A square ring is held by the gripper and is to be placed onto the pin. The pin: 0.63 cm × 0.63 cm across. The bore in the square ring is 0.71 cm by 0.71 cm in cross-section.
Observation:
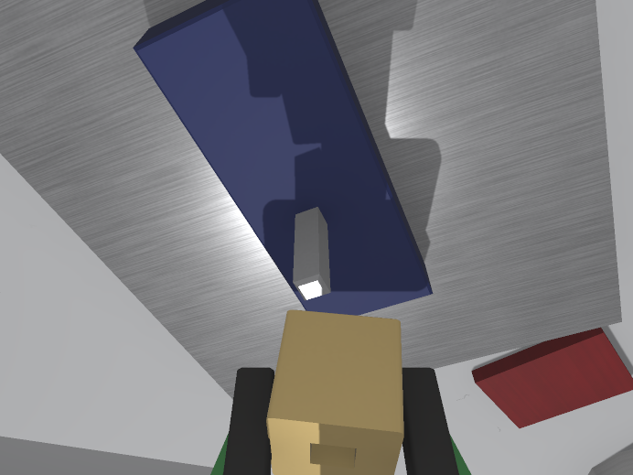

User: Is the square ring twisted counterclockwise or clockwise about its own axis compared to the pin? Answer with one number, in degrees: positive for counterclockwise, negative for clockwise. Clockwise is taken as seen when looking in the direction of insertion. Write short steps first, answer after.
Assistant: Across its leading end, its midline runs from [288, 341] to [395, 352]
Matched to the pin, that would run from [293, 354] to [392, 338]
So it's rolled about 24° clockwise
So: -24

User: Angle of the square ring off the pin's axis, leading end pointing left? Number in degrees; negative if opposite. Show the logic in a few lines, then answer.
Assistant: Leading end at [341, 347]
20 mm back along its center line: [332, 455]
If it were straight, that would be at [347, 453]
The difference has a component of 15.3 px left
At about 6.45 px/mm, that's 15.3 / 6.45 = 2.4 mm
Its tail end leans asin(2.4 / 20) = 7° that way, so its leading end points right
So: -7

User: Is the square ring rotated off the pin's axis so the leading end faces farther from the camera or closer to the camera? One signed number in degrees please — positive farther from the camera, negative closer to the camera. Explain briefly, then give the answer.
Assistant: If it were straight, the square ring would be seen about 52° from end-on
It's seen about 55° from end-on
Its tail end leans 55 - 52 = 3° farther from the camera, so its leading end points closer to the camera
So: -3

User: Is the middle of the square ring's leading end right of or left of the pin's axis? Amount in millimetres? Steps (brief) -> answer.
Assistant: Leading end at [341, 347], pin at [311, 290]
Gap along the axis ≈ 17.6 mm
Pushed straight on, it lands at [337, 279]
Its miss has a component of 25.4 px right
Scale that way ≈ 4.62 px/mm
Offset = 25.4 / 4.62 = 5.5 mm
So: Right, 5.5 mm

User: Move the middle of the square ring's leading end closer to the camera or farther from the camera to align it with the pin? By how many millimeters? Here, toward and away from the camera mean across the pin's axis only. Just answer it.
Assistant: Farther, 2.9 mm
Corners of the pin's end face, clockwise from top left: [297, 286], [317, 280], [325, 294], [306, 299]
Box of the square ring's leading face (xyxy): [286, 307, 401, 381]
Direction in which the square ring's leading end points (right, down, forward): [0.12, -0.64, 0.76]
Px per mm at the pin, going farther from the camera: 3.2
